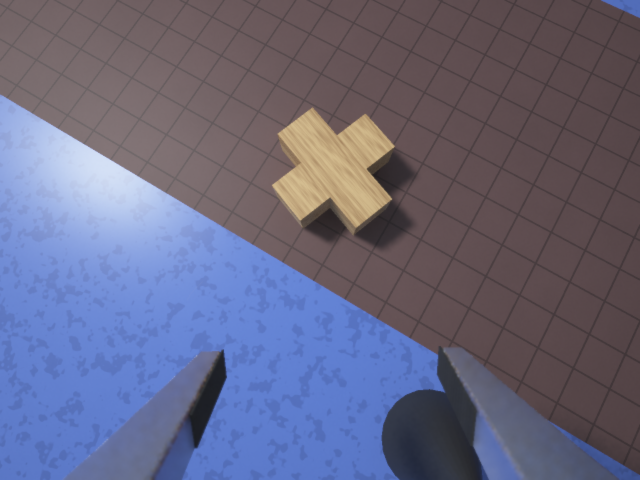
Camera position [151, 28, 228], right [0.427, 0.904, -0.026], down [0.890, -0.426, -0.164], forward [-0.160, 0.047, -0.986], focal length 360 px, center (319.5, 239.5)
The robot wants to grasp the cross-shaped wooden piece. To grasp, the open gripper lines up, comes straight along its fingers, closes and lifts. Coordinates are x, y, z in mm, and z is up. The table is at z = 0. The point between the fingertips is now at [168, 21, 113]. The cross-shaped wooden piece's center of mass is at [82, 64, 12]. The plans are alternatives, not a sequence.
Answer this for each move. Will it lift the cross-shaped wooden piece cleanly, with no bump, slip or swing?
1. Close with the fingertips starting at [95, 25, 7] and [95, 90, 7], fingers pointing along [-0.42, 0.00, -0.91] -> Yes
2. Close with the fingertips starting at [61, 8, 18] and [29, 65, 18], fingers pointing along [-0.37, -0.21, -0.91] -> No
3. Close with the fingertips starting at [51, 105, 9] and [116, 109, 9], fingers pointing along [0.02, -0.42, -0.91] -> No
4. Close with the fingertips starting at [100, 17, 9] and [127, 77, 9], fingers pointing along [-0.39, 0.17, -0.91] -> No
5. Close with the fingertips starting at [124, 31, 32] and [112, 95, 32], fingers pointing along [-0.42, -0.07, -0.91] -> No
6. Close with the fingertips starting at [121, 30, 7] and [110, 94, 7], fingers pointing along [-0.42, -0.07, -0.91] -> Yes
